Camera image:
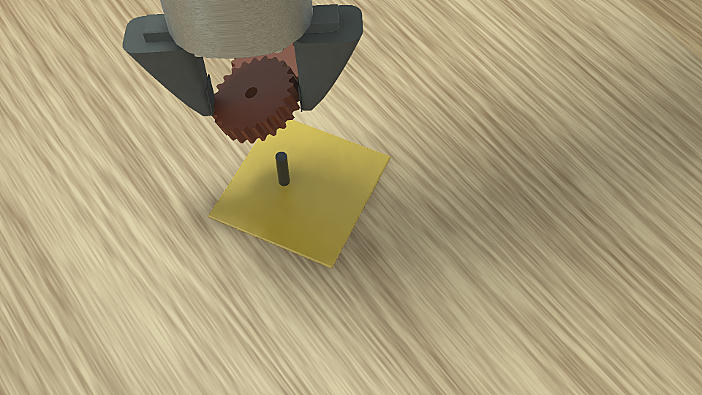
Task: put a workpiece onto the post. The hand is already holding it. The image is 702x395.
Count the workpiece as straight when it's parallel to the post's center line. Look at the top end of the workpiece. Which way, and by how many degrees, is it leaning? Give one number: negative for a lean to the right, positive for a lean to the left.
+21°
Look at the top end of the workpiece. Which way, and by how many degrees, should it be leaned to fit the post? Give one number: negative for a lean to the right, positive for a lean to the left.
-21°
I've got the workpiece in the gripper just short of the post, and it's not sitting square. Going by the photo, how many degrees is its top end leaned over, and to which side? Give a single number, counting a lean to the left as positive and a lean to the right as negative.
21°
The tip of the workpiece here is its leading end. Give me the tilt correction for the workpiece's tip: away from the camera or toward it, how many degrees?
Away from the camera, 4°
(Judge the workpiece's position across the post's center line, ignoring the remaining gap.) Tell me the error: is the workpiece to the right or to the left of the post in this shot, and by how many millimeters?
To the left, 6.8 millimeters
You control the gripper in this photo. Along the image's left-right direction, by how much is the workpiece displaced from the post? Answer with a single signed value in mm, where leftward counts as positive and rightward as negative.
+6.8 mm
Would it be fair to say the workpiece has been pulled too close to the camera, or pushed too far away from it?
pushed
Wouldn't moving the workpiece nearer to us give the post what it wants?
Yes
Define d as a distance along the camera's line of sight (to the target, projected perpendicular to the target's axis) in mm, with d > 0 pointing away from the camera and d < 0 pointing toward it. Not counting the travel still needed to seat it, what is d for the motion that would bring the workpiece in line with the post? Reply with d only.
-5.4
